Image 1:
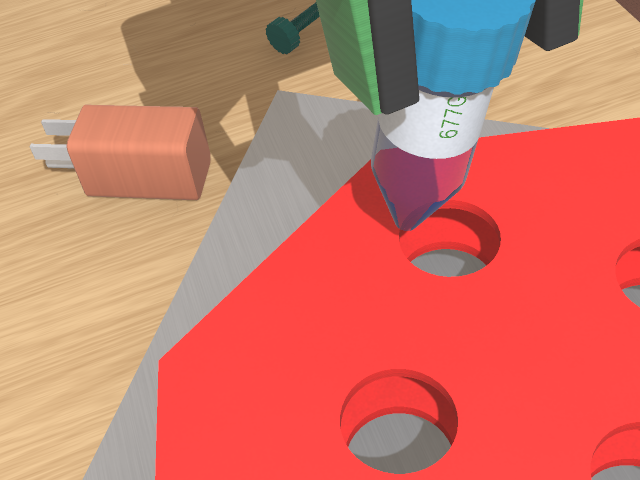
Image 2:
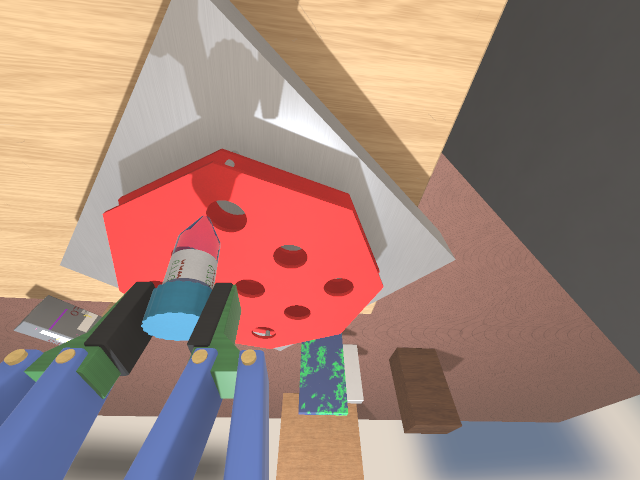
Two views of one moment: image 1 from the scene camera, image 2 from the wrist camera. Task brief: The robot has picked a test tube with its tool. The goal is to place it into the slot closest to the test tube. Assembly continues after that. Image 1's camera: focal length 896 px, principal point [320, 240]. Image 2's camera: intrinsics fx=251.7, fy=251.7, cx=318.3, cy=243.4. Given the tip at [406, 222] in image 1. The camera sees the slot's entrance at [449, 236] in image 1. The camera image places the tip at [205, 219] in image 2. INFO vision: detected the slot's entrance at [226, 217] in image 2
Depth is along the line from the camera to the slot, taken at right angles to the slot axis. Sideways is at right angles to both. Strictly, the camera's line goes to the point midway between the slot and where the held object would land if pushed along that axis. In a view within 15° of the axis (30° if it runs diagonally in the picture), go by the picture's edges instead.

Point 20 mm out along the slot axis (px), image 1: [451, 178]
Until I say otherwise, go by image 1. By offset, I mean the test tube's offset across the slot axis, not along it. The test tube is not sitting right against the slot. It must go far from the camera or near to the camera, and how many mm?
Far from the camera, by 1.7 mm.
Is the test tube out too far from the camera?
No
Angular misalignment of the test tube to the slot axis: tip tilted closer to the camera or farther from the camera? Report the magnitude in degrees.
Farther, 1°
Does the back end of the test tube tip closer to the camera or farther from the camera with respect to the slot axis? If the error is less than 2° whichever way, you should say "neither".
neither
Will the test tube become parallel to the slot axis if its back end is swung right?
No
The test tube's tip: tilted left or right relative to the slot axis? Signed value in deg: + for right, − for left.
-9
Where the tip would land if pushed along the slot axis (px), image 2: [209, 211]
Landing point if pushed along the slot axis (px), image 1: [406, 241]
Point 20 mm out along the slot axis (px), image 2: [217, 238]
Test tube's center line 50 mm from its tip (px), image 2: [187, 294]
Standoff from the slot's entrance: 7.0 mm
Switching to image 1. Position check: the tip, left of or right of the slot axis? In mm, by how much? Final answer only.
Left, 10.2 mm
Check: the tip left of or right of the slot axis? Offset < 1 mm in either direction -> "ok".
Left
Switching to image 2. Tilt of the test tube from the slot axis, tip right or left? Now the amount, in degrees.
Left, 9°
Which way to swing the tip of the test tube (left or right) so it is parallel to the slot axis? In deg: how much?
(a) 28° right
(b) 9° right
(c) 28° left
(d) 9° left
b
